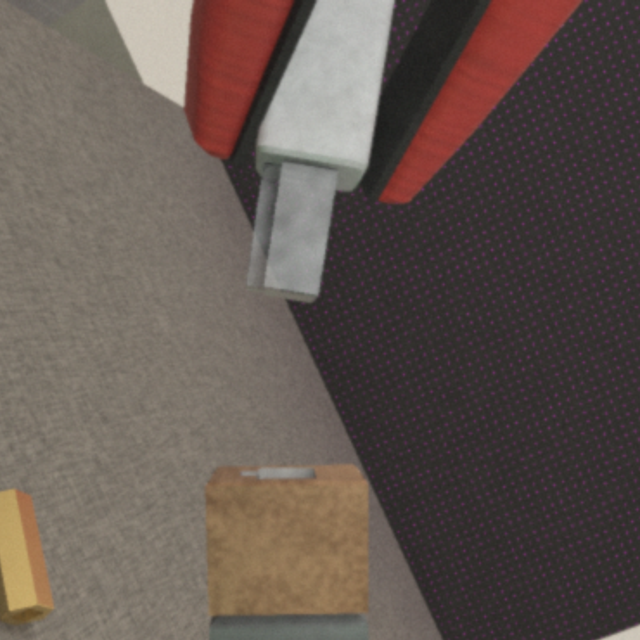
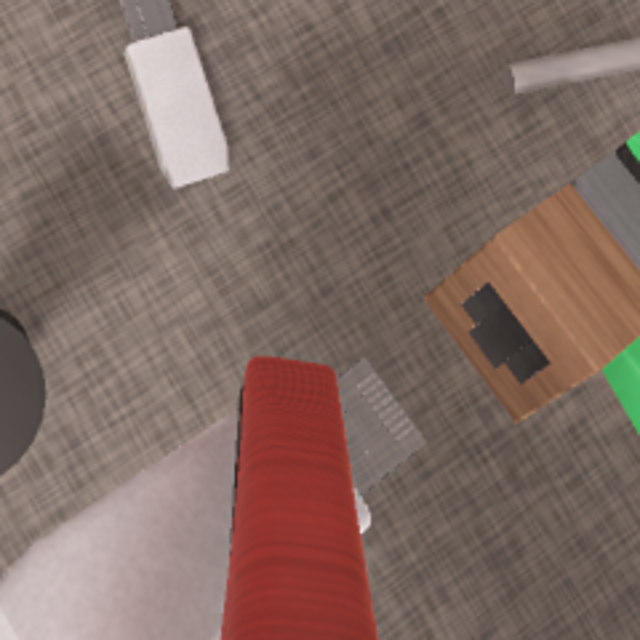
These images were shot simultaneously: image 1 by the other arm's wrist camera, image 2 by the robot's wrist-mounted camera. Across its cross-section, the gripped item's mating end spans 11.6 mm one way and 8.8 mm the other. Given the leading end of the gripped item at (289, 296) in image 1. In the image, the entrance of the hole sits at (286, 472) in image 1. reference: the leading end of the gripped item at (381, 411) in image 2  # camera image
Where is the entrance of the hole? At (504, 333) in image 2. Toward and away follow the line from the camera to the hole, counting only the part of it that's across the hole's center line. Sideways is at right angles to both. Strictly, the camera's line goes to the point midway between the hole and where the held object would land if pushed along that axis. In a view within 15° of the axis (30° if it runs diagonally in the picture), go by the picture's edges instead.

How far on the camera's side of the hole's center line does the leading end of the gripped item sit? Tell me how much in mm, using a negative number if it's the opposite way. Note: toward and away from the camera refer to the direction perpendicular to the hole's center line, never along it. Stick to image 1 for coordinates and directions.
-2
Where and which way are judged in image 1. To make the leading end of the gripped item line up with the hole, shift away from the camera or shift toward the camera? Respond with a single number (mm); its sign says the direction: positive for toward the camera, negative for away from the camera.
2
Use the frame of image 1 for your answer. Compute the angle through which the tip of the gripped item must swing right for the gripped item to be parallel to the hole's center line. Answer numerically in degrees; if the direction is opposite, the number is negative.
10
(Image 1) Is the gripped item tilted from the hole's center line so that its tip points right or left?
Left
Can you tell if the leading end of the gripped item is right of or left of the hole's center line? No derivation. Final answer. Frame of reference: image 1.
Right
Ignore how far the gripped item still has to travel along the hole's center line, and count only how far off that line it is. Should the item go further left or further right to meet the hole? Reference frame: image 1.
left
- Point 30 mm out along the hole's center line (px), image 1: (283, 229)
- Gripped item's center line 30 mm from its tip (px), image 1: (327, 45)
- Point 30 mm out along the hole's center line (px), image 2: (339, 462)
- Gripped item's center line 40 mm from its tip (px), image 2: (126, 601)
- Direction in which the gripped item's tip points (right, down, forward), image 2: [0.63, -0.22, 0.74]
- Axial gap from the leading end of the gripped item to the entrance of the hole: 22 mm
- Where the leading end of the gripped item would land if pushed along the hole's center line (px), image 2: (499, 320)
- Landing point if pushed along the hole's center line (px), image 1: (291, 471)
